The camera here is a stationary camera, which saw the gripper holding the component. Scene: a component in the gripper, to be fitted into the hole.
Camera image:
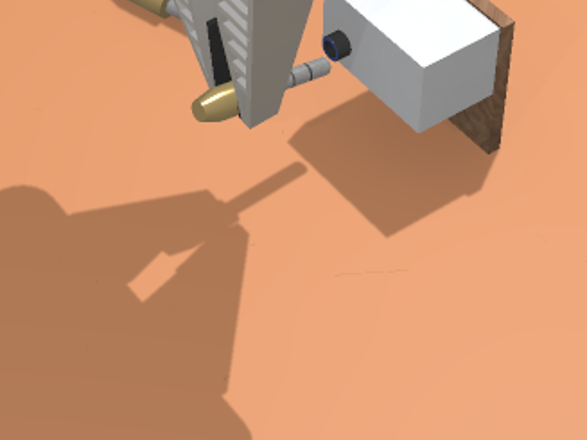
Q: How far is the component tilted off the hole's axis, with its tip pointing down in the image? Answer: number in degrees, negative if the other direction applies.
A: 5
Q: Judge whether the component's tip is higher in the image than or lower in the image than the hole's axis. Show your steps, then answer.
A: Tip at (326, 65), hole at (329, 49)
Gap along the axis ≈ 4.2 mm
Pushed straight in, it lands at (336, 60)
Its miss has a component of 12.7 px down in the image
Scale that way ≈ 2.94 px/mm
Offset = 12.7 / 2.94 = 4.3 mm
Answer: Lower
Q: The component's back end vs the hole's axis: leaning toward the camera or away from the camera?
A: Toward
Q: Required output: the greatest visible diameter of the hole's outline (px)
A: 20 px
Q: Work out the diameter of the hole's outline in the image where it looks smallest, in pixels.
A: 9 px
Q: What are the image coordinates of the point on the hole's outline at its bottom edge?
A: (334, 58)
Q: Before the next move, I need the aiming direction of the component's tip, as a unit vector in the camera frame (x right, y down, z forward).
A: [0.76, -0.28, 0.59]
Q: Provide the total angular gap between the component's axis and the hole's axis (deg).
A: 11°
